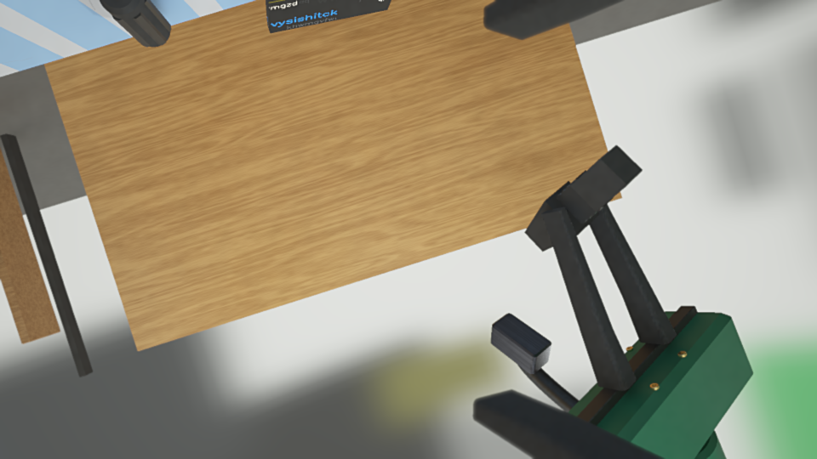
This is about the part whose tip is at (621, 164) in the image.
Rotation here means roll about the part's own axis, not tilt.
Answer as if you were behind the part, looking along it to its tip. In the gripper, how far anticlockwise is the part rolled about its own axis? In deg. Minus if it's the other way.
-5
